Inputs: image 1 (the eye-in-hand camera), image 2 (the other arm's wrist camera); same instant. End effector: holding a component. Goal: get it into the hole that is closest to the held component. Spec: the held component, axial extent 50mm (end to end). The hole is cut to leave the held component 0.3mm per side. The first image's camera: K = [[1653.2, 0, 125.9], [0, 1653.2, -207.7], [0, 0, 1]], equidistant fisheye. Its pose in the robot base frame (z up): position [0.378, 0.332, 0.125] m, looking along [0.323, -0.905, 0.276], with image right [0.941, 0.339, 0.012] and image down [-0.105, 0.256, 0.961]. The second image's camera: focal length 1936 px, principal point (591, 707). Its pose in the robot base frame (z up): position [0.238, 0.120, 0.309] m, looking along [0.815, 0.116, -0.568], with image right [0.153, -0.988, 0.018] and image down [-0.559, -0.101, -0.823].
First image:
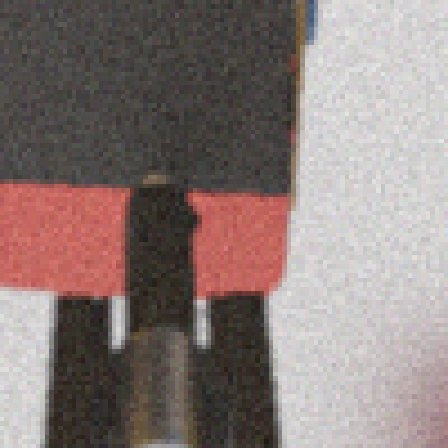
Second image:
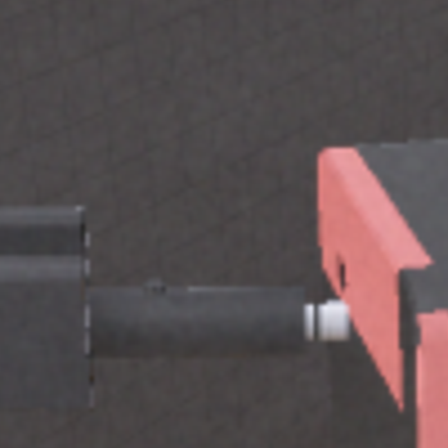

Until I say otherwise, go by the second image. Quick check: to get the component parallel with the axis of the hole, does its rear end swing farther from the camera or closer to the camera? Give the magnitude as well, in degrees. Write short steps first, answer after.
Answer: If it were straight, the component would be seen about 80° from end-on
It's seen about 85° from end-on
Its rear end leans 85 - 80 = 5° farther from the camera, so its tip points closer to the camera
=> Closer, 5 degrees
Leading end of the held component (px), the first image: (158, 187)
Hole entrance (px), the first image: (183, 220)
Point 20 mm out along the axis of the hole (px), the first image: (165, 315)
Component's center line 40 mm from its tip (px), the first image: (161, 412)
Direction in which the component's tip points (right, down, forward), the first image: [0.01, -0.32, 0.95]
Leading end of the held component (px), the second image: (346, 320)
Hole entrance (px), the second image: (341, 273)
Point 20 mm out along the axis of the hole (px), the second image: (163, 292)
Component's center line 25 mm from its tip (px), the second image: (119, 324)
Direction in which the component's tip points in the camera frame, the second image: [0.98, -0.06, 0.20]
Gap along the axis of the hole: 0.3 mm
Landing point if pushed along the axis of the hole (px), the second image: (349, 320)
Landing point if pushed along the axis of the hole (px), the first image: (158, 185)
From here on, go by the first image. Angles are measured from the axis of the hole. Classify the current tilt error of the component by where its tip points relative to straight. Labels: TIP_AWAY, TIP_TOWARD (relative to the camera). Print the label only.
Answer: TIP_TOWARD
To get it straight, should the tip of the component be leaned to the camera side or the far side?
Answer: Lean it 2° to the far side.
